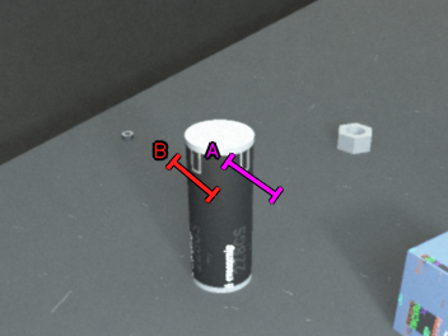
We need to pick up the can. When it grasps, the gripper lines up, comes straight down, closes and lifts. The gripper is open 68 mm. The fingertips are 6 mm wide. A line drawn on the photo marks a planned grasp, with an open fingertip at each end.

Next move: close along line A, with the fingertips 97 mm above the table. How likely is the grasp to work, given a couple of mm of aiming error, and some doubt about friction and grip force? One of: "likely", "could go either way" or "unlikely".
unlikely
